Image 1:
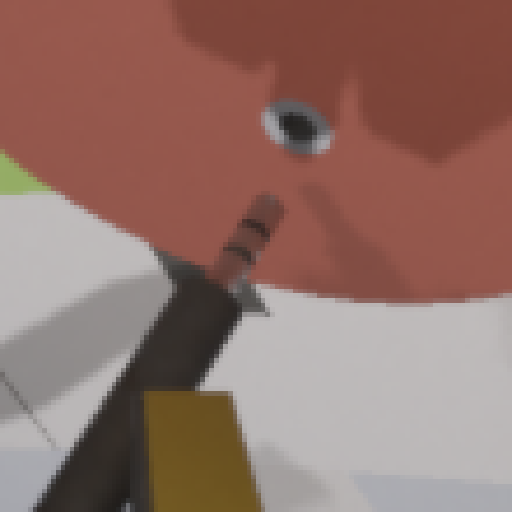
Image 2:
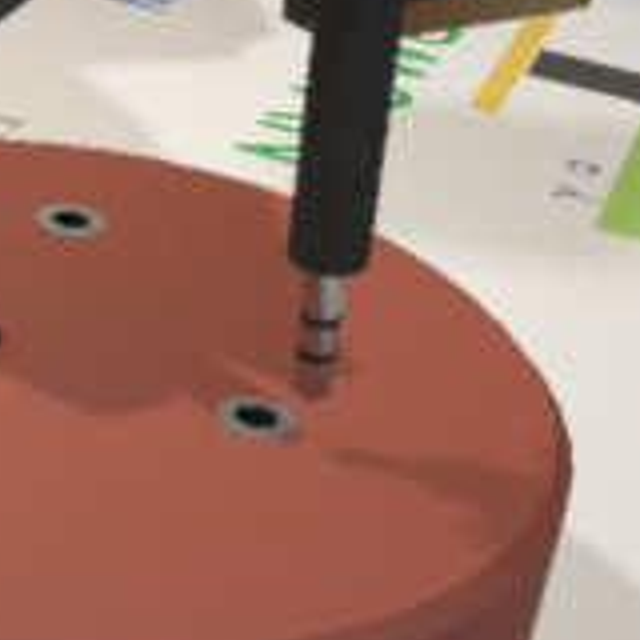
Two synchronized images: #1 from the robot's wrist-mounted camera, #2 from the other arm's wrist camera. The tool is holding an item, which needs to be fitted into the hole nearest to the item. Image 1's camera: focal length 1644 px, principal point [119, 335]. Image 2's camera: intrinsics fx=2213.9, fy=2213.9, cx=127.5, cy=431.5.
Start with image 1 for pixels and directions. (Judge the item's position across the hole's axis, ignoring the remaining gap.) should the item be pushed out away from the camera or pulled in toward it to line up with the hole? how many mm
pulled in toward the camera, 5.7 mm
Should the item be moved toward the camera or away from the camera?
toward the camera
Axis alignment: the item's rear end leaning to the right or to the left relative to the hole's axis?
left
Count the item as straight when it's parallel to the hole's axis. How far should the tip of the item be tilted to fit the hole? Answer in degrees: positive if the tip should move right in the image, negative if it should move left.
-5°
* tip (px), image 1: [272, 203]
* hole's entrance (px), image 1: [297, 127]
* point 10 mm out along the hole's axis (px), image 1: [262, 198]
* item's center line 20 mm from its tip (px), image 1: [181, 346]
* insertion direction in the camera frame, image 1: [0.40, -0.76, 0.52]
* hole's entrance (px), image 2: [256, 417]
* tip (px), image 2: [310, 394]
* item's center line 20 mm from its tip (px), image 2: [336, 193]
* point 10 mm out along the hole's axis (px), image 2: [274, 320]
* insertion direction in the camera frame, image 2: [-0.13, 0.85, 0.52]
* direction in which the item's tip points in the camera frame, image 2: [-0.06, 0.82, 0.57]
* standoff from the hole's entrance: 5.5 mm
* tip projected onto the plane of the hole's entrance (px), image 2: [300, 447]
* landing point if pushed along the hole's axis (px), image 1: [290, 164]
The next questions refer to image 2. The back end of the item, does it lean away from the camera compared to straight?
No
